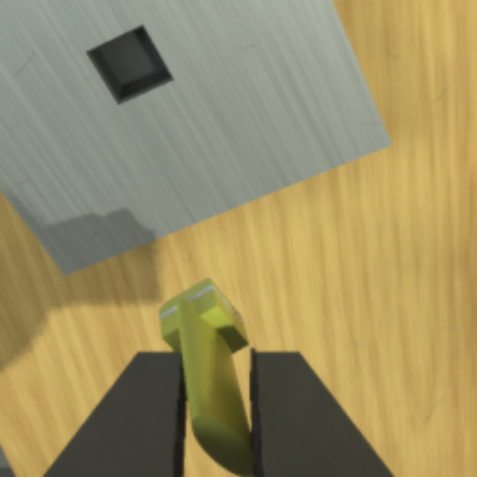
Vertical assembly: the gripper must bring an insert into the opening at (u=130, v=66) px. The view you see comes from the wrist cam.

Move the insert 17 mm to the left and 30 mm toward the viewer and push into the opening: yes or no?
No. Swing the insert's tail end 8 degrees to the left and 3 degrees away from the viewer, pivoting on its tip. Turn it 5 degrees clockwise, as seen from its tail end. Then make that move, and slide it straight in.

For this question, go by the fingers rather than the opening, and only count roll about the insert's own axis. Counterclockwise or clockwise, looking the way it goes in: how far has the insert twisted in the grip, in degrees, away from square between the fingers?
counterclockwise, 31 degrees

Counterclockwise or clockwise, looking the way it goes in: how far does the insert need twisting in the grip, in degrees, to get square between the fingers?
clockwise, 31 degrees

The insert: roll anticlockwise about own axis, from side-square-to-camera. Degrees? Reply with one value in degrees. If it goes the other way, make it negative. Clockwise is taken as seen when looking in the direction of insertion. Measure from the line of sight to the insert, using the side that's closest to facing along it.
24

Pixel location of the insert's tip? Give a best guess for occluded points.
[199, 303]

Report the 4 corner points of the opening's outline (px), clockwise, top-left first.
[89, 53], [141, 28], [170, 78], [119, 101]

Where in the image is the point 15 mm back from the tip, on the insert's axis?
[211, 369]

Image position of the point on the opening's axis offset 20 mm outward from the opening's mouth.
[115, 116]

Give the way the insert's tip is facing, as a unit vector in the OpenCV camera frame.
[-0.15, -0.46, 0.88]

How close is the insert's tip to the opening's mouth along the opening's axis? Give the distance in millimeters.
27 mm

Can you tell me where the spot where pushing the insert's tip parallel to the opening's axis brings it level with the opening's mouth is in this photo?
[202, 212]
